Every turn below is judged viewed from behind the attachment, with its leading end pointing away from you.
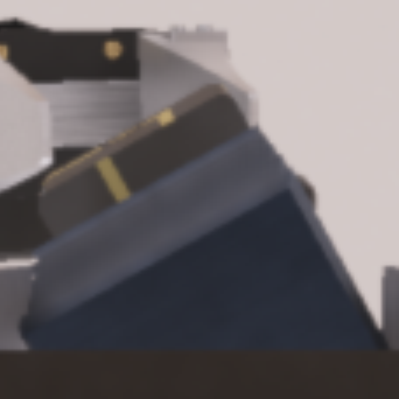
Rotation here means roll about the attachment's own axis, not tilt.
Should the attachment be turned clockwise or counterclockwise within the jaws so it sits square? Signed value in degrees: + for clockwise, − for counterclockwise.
29
